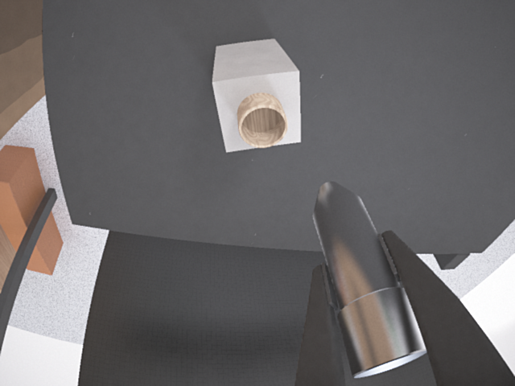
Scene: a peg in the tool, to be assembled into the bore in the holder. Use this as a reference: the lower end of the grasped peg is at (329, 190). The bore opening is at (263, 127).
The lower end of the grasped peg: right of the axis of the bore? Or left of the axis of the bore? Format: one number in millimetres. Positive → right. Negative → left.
21.4
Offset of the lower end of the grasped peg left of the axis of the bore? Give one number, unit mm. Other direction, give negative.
-21.4
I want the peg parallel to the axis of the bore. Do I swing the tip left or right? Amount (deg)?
0°
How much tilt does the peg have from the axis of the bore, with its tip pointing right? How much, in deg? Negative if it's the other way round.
0
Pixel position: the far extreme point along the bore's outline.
(270, 144)
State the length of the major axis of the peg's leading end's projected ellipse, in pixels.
22 px
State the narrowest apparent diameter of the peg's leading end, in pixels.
15 px
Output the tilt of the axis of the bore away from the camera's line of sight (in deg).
31°
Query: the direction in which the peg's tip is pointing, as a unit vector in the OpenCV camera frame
[-0.11, -0.68, 0.72]
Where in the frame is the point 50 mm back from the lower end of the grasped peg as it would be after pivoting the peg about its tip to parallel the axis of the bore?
(367, 291)
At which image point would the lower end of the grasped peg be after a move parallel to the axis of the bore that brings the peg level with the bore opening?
(299, 122)
